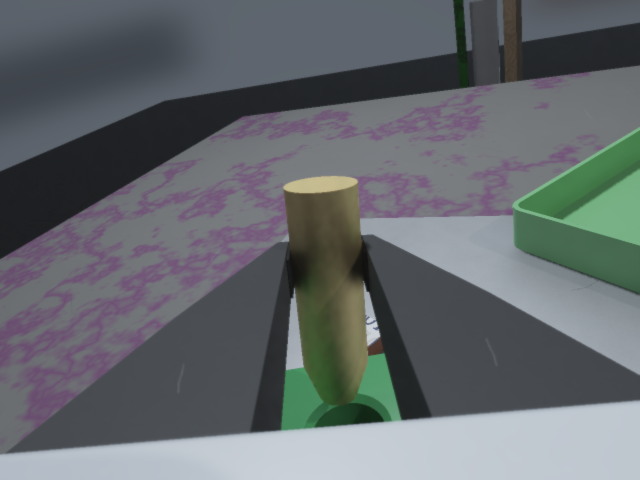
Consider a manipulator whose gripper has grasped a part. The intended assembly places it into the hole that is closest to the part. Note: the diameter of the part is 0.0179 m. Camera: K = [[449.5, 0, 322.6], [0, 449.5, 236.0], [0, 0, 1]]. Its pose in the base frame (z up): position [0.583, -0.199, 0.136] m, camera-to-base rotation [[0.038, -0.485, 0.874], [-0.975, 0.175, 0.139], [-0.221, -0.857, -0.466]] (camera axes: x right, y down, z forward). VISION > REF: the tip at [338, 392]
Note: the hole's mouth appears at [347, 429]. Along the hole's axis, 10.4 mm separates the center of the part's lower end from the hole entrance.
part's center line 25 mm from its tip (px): [331, 314]
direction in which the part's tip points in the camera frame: [0.08, 0.94, 0.32]
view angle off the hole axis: 39 degrees
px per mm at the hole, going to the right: 3.5
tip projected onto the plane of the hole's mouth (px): [345, 417]
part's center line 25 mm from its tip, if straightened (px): [318, 325]
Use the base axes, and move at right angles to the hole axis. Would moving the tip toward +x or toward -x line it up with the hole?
-x
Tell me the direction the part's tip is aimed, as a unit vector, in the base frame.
[-0.18, 0.13, -0.98]
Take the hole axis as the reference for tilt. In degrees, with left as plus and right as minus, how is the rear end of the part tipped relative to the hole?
-10°
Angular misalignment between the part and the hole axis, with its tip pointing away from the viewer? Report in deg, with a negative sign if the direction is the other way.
-8
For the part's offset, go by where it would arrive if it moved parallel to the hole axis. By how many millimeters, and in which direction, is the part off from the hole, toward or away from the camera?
4.3 mm away from the camera
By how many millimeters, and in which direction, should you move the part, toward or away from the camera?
4.3 mm toward the camera
